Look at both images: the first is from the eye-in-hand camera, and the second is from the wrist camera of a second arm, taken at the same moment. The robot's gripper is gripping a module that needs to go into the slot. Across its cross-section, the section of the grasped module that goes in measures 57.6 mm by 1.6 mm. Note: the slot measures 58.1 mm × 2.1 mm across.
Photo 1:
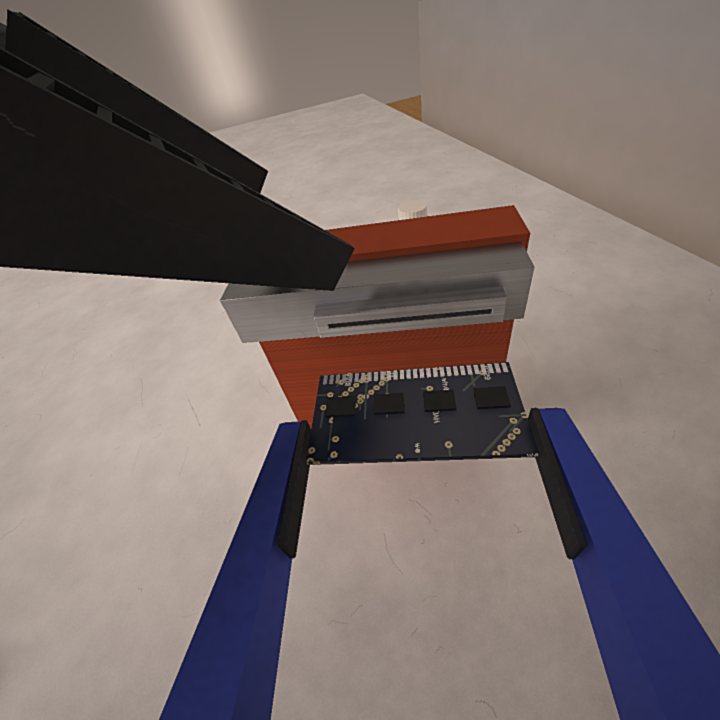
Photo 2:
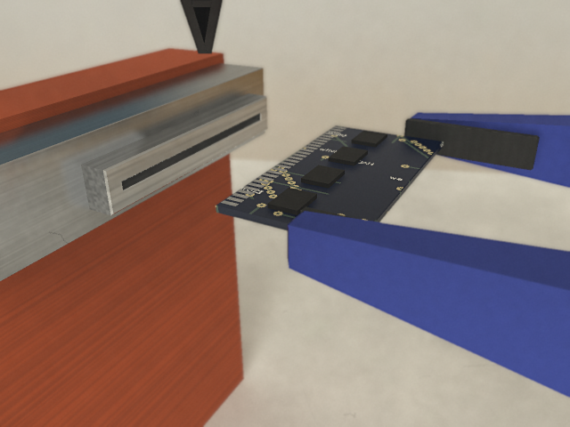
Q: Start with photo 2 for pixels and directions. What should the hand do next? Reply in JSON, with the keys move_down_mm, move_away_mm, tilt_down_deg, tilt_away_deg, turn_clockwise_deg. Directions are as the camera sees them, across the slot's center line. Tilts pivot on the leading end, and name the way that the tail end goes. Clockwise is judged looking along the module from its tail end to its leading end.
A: {"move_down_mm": 0.1, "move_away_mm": 0.1, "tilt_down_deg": 0, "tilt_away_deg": 0, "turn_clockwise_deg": 0}
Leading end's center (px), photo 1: (411, 370)
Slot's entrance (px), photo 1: (407, 319)
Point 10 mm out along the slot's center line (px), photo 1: (408, 338)
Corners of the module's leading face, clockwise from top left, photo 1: (322, 374), (505, 361), (505, 365), (323, 378)
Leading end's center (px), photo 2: (285, 161)
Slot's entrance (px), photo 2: (203, 145)
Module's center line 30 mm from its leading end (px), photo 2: (406, 184)
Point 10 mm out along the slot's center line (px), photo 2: (234, 152)
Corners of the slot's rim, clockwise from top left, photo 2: (123, 181), (259, 113), (260, 120), (125, 189)
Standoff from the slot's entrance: 24.8 mm
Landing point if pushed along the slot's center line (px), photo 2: (203, 145)
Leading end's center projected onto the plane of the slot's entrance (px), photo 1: (407, 319)
